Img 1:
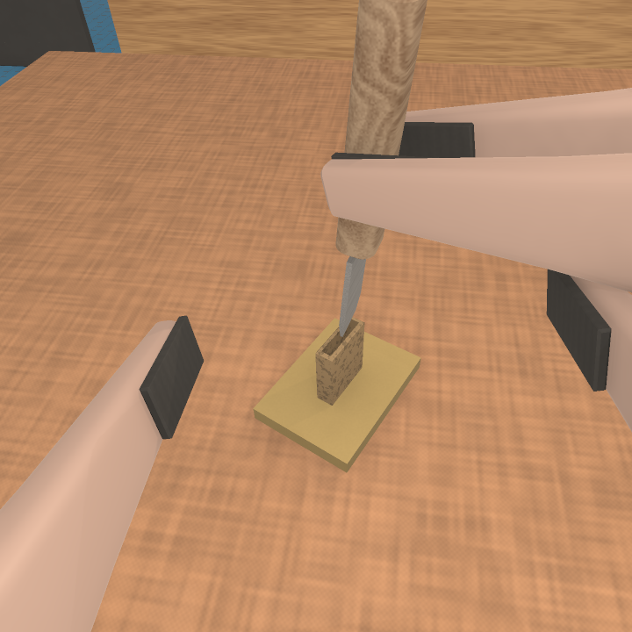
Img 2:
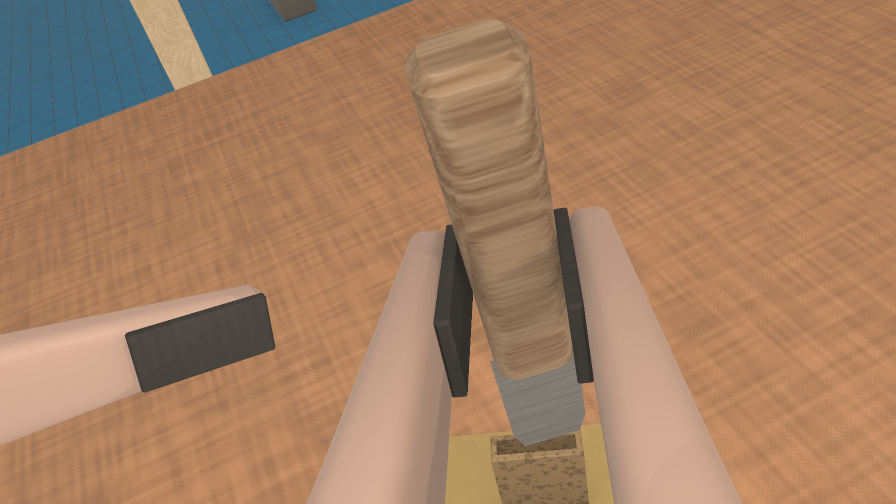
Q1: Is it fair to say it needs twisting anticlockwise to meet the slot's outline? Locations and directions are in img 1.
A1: No
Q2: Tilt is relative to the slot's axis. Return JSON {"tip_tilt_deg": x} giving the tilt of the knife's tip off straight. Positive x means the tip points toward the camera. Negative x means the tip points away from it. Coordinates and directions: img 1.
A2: {"tip_tilt_deg": -4}
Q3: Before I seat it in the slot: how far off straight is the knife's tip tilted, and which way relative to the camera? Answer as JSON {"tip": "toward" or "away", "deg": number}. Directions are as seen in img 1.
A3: {"tip": "away", "deg": 4}
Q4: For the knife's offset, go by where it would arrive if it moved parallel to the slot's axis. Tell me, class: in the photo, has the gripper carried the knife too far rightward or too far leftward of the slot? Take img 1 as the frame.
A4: It has carried it too far rightward.
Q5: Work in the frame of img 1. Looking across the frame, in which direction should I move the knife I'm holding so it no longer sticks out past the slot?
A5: To the left.
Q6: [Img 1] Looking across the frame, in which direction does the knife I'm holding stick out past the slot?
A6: To the right.
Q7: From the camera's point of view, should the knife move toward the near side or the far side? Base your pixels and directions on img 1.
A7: Toward the near side.
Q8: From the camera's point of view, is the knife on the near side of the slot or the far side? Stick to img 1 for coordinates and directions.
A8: The far side.
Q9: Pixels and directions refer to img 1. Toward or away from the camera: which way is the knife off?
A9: Away from the camera
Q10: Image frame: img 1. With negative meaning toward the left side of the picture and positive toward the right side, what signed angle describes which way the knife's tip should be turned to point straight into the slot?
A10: +4°
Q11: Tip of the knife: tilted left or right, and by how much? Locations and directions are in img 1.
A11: Left by 4°
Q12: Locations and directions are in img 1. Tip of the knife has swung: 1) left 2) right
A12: 1
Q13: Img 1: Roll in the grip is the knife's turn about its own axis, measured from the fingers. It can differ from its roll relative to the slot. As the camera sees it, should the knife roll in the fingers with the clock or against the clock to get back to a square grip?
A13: with the clock
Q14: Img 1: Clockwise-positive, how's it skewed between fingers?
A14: -12°
